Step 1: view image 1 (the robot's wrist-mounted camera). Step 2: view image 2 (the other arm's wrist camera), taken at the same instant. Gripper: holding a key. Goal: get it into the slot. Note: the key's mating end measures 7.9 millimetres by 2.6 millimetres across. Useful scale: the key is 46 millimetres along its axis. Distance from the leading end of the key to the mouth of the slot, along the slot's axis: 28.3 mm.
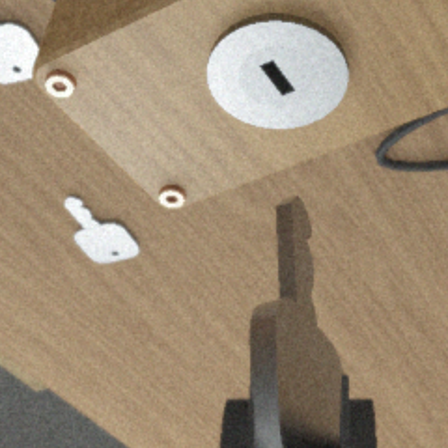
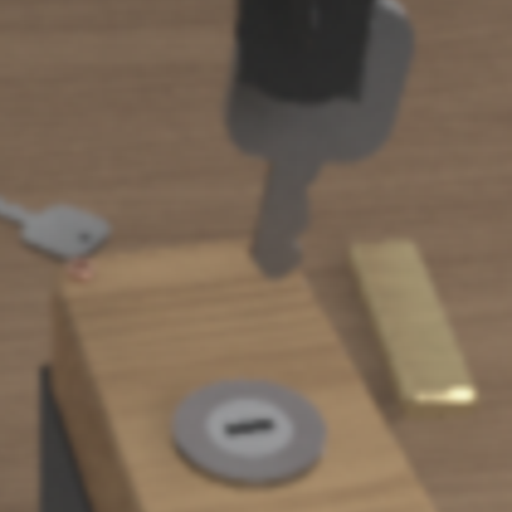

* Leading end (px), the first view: (293, 201)
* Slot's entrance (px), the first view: (277, 78)
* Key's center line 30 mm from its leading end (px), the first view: (303, 386)
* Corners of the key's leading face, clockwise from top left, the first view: (282, 200), (298, 195), (304, 203), (288, 207)
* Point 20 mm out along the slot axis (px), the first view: (273, 159)
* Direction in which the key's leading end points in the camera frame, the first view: [-0.06, -0.76, 0.64]
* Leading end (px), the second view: (272, 274)
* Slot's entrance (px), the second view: (249, 427)
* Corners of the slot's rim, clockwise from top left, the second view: (223, 425), (270, 418), (276, 429), (228, 436)
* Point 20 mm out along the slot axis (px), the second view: (259, 329)
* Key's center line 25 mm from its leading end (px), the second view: (305, 130)
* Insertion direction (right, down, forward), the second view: [-0.06, 0.77, 0.64]
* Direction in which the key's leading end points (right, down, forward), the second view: [-0.17, 0.78, 0.60]
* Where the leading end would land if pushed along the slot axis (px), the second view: (258, 415)
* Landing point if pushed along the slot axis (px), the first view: (296, 81)
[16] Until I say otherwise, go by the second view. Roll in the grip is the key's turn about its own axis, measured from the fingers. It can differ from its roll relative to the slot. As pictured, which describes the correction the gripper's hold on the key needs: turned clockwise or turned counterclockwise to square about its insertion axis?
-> It needs to be turned clockwise.
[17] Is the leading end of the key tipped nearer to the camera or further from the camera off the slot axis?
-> Nearer
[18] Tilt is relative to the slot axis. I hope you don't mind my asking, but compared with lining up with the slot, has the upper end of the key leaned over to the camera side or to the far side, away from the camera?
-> Far side
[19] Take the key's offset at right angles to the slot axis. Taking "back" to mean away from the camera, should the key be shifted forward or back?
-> forward
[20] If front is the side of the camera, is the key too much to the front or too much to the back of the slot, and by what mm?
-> Too much to the back, 3.2 mm.
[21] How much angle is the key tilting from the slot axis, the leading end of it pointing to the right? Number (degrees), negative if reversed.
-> -6
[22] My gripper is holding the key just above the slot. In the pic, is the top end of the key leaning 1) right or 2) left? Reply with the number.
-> 1
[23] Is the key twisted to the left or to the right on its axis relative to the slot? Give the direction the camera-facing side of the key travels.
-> Left
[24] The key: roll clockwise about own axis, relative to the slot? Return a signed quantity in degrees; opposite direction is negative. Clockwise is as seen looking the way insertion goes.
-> 6
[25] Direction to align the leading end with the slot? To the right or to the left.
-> Left
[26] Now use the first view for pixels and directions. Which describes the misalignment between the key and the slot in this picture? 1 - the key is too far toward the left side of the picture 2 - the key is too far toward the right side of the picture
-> 2
